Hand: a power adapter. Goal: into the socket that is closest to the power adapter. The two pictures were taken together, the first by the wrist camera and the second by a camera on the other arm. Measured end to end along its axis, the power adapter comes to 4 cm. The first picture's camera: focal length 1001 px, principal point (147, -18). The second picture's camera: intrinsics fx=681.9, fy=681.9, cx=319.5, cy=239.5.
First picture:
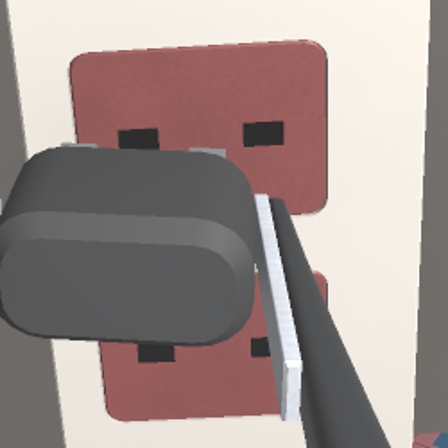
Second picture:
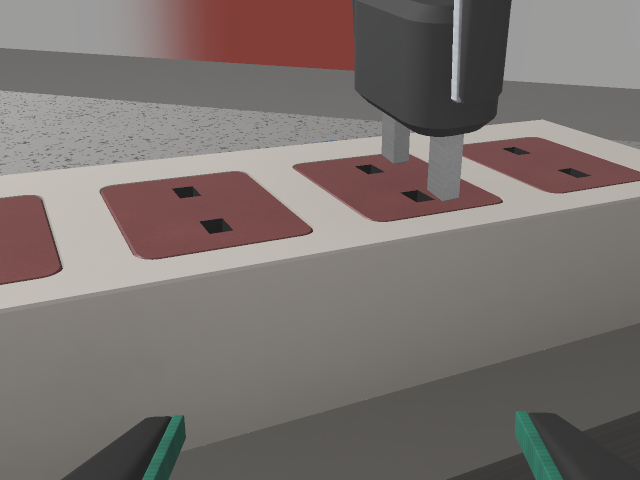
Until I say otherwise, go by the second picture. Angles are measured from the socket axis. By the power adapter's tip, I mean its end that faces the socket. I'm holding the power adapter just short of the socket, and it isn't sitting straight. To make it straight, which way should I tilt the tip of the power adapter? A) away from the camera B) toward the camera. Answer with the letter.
B
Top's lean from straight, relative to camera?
6.3° toward the camera.
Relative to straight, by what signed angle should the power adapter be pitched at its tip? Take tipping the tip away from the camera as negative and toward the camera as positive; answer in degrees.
+6.3°
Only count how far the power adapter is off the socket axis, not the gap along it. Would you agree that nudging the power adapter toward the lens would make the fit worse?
Yes
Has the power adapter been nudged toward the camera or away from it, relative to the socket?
Toward it
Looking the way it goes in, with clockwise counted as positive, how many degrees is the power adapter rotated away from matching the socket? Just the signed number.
+3.7
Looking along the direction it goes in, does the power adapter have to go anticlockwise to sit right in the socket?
Yes
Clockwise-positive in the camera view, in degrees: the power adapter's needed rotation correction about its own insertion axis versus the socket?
-3.7°
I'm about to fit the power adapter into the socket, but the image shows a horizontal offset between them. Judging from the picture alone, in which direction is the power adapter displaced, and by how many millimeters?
Right, 5.7 mm.
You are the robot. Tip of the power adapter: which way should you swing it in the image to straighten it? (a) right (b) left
b
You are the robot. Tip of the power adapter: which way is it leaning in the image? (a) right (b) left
a
